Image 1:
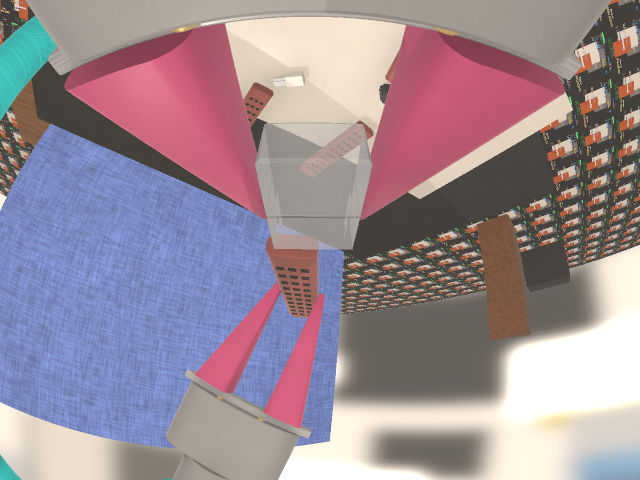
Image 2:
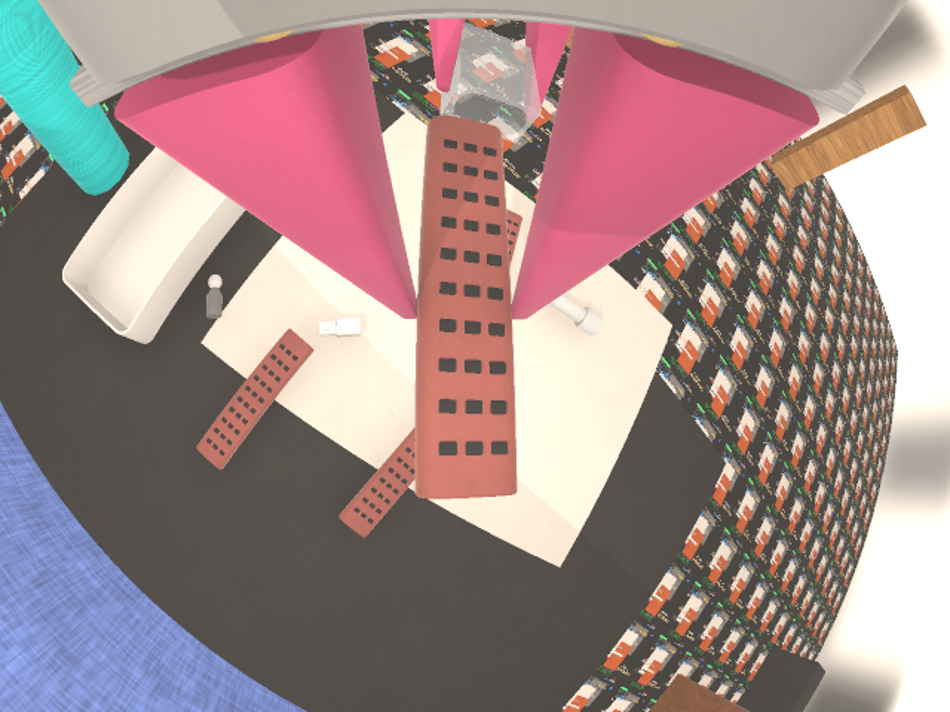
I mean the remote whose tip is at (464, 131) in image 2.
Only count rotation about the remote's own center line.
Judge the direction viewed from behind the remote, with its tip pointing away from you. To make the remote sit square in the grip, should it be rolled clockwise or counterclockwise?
Counterclockwise
